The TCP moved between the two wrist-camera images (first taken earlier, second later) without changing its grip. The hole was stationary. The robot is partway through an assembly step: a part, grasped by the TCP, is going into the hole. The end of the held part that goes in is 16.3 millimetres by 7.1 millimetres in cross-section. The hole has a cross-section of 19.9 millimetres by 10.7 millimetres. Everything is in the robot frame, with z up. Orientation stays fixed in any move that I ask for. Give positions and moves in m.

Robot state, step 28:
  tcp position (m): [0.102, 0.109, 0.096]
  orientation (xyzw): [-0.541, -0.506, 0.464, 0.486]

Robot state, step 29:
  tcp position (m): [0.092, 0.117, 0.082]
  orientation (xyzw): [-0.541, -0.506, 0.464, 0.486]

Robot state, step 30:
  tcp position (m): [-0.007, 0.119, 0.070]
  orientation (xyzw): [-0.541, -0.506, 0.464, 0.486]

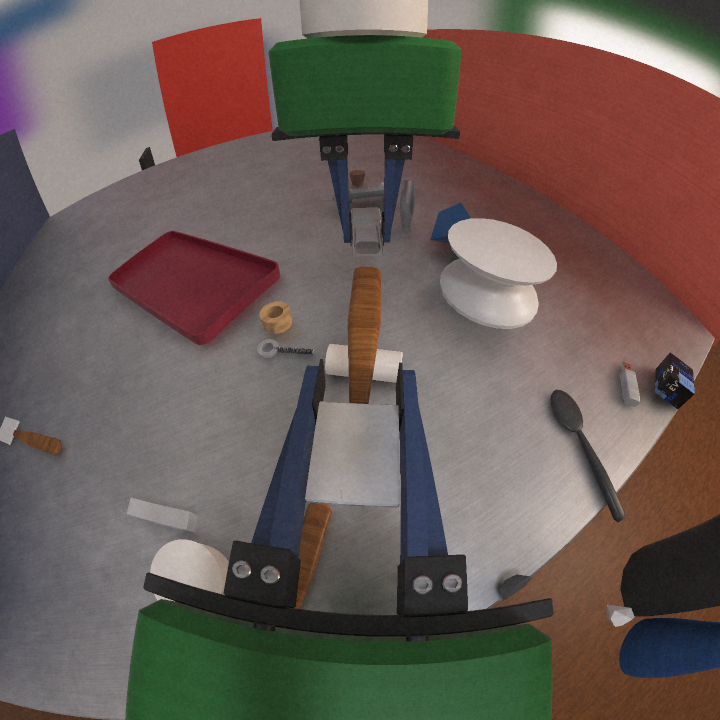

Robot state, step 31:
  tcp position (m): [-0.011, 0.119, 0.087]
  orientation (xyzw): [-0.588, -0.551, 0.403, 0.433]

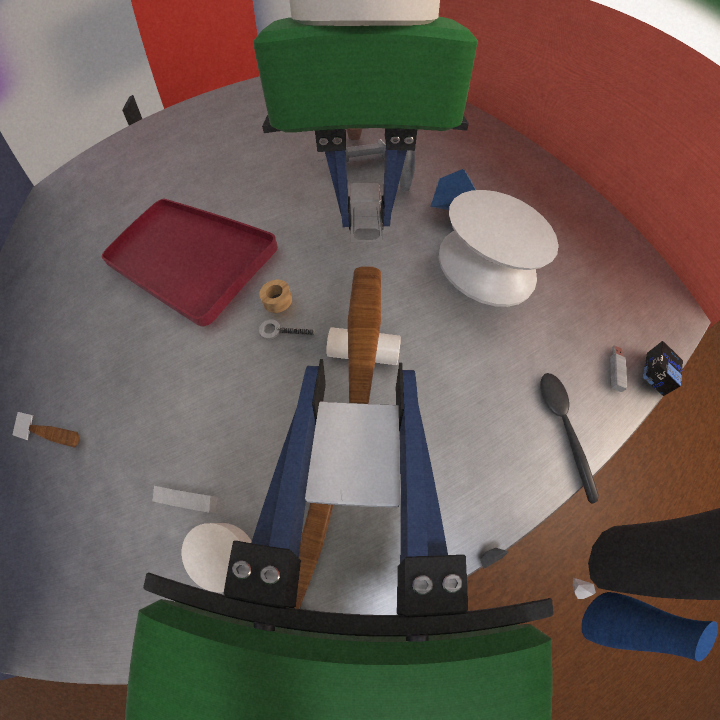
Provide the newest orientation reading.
[-0.588, -0.551, 0.403, 0.433]
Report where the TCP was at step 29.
[0.092, 0.117, 0.082]
